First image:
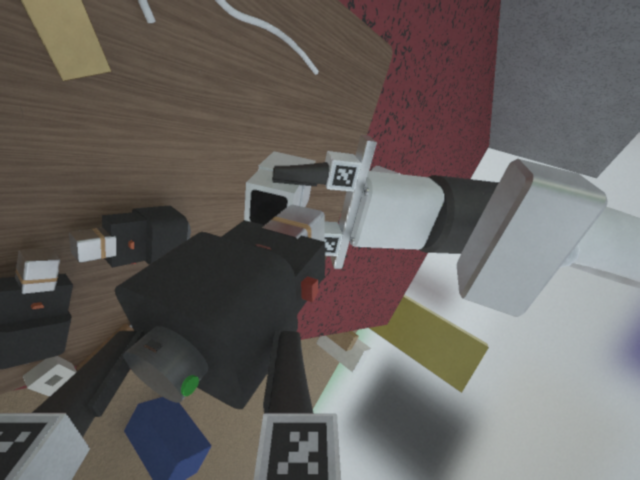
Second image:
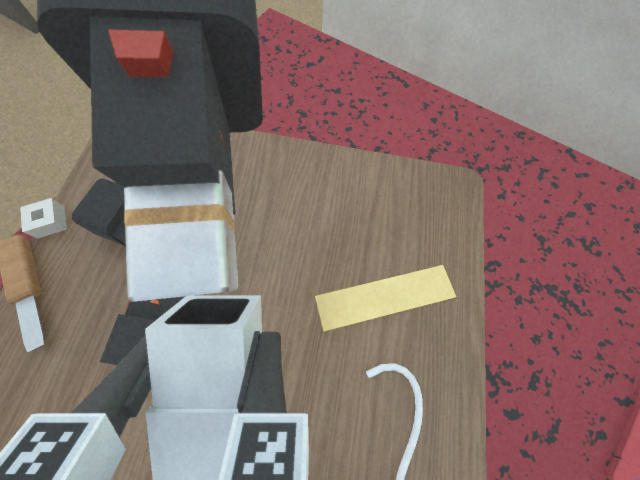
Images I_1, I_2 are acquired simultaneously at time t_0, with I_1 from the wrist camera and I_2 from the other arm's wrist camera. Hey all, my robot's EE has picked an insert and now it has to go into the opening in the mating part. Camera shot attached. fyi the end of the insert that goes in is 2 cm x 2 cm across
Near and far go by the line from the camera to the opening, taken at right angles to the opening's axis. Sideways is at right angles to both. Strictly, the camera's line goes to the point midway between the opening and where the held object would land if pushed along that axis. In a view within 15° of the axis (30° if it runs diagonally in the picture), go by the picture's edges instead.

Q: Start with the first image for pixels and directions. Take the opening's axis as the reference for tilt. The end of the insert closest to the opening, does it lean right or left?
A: It leans right.
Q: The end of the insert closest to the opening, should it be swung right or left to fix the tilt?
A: It should be swung left.
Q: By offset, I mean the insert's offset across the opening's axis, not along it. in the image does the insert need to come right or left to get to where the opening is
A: left
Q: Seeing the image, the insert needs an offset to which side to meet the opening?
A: The left
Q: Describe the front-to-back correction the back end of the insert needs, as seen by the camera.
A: Leaning toward the camera
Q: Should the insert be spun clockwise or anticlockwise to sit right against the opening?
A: clockwise
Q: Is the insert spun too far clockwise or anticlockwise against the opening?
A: anticlockwise
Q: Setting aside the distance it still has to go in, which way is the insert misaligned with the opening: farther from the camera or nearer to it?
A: Nearer
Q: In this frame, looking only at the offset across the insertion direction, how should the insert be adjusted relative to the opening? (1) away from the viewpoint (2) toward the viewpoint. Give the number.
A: 1
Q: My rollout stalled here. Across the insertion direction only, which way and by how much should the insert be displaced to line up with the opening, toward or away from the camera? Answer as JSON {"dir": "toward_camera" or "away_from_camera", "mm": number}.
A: {"dir": "away_from_camera", "mm": 12.5}
